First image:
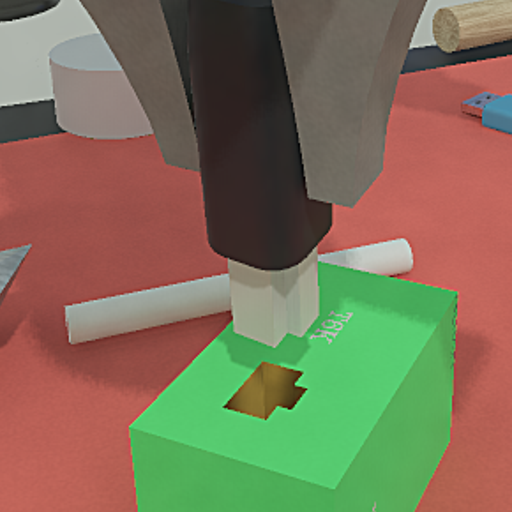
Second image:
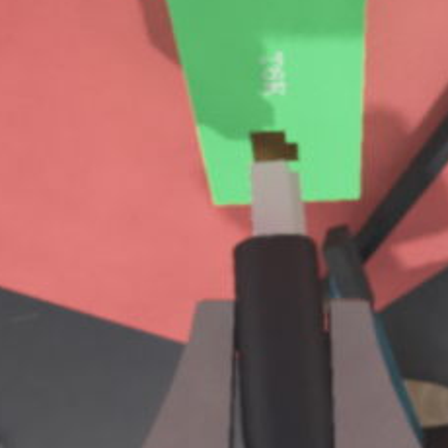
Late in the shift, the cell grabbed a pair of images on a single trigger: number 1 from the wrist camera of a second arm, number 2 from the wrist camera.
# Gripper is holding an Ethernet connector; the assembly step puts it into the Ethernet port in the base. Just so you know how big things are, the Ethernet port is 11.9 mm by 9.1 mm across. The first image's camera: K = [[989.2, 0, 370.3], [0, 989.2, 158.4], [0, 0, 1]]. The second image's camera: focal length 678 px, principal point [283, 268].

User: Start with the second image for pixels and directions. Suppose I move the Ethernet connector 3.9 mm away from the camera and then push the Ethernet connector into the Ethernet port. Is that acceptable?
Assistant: Not yet. Swing the Ethernet connector's back end 5° left and 9° towards the camera, pivoting on its leading end. Turn it 4° counterclockwise, as seen from its back end. Then make that move, and push it straight in.
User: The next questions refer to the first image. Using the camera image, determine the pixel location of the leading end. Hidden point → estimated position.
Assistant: [276, 315]
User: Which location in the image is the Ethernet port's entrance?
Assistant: [264, 389]
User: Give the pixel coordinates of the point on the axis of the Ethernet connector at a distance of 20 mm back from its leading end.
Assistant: [269, 202]
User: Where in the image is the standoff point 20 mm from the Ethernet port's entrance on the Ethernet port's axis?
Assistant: [259, 267]
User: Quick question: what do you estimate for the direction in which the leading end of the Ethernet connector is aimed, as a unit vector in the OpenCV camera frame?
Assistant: [-0.01, 0.82, 0.57]
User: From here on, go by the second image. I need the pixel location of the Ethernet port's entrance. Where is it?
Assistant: [269, 153]
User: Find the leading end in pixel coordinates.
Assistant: [268, 179]
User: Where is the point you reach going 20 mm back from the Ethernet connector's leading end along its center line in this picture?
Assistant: [276, 280]
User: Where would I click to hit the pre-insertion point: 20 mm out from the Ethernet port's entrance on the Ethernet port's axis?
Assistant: [268, 235]
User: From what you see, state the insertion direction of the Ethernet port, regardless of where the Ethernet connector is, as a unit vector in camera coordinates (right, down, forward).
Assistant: [0.00, -0.82, 0.57]
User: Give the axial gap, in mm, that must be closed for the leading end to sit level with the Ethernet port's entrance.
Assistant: 10.2 mm
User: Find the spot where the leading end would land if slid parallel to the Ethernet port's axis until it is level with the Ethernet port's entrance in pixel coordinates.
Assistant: [269, 138]
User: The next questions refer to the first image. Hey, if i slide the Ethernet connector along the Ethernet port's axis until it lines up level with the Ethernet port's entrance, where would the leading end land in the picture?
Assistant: [278, 374]
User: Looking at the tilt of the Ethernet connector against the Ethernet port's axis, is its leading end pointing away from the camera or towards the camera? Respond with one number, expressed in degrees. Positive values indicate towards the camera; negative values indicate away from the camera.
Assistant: -11
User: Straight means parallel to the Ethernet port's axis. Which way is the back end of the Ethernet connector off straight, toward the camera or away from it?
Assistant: Toward the camera, by 11°.
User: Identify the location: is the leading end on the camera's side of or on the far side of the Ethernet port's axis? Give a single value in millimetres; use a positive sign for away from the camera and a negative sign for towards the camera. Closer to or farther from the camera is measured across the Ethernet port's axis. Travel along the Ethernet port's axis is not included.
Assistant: +3.3
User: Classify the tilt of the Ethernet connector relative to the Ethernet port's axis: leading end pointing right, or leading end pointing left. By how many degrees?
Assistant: 1° right
